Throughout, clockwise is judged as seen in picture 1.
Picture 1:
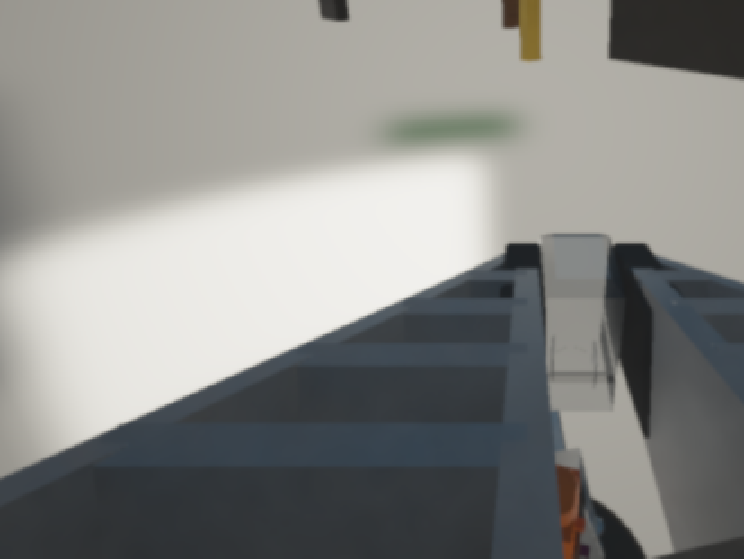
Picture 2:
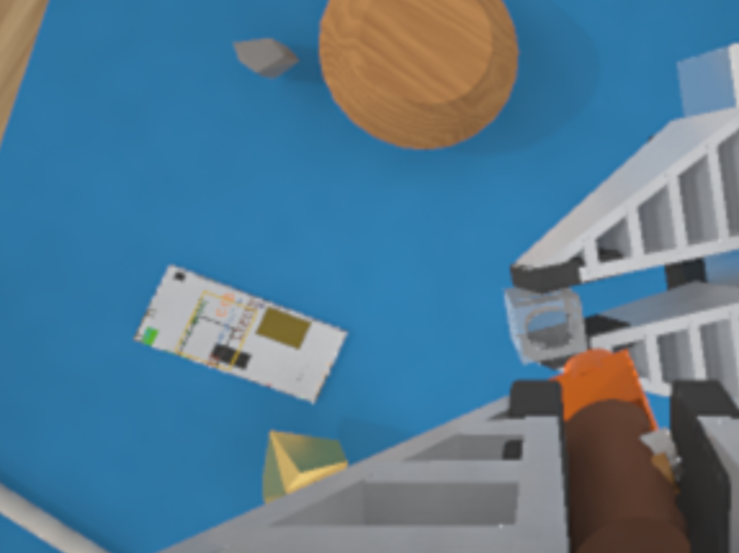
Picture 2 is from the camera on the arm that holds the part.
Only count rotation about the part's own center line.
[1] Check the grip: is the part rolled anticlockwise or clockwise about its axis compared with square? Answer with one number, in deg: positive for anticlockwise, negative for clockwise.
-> -22
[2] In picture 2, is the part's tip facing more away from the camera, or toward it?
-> Away
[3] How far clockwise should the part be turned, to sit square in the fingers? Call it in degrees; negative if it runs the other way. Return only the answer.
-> -22
